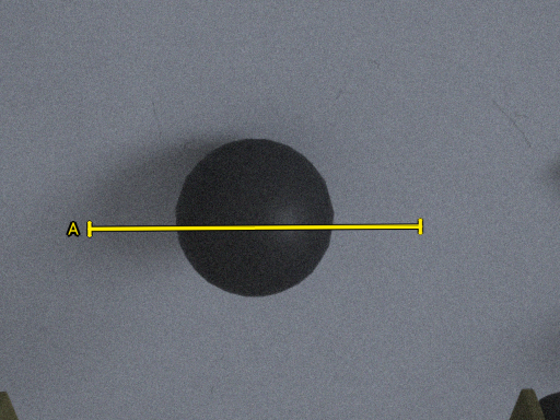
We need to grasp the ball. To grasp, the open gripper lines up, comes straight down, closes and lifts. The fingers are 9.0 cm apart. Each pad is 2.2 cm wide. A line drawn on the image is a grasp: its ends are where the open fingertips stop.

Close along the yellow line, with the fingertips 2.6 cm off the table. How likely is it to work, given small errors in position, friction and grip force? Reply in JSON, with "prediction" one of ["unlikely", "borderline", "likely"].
{"prediction": "likely"}
